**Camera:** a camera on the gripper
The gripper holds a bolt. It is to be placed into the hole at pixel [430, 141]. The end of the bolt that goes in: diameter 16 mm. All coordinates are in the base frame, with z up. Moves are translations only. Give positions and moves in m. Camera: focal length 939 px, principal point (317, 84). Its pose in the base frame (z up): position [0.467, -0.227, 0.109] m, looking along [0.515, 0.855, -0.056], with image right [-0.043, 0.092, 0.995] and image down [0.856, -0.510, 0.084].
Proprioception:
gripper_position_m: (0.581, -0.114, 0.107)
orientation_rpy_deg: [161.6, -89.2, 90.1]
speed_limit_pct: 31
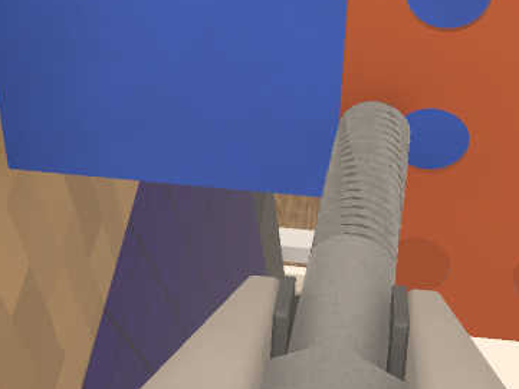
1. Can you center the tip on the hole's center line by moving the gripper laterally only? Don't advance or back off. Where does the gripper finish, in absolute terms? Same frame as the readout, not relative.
(0.584, -0.114, 0.119)
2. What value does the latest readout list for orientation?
[161.6, -89.2, 90.1]
